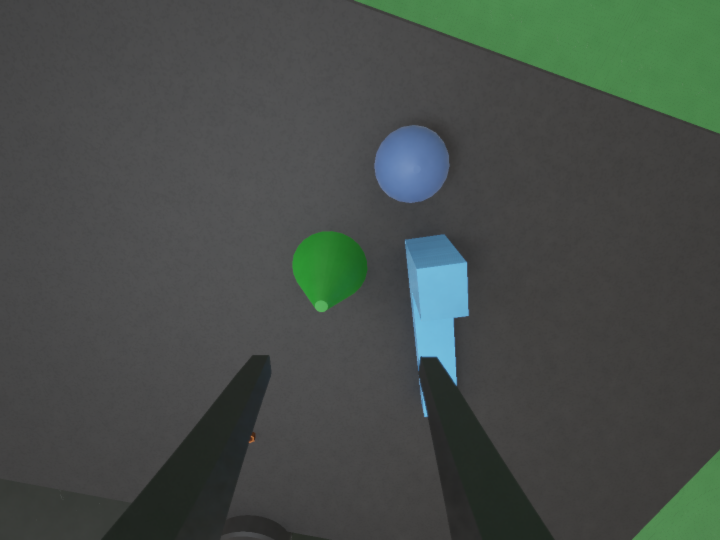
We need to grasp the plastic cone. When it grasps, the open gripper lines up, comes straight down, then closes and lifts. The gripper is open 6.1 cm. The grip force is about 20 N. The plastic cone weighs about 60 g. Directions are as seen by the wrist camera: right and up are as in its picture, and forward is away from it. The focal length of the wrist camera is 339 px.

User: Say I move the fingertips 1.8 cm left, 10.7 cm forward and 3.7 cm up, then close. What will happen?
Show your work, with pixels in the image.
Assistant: Open fingertips: (284, 272) and (368, 272)
Their height above the table: 2.1 cm
Way in: clear.
The fingers overlap it by 4.2 cm from their tips.
Width at the pads: 4.1 cm
Once gripped, the pads press on it about 20° from head-on.
Weight: about 60 g
Center of mass: (327, 276), 0.5 cm horizontally from the middle of where it's gripped
The pads can hold that.
Answer: It's held firmly, and lifts cleanly.
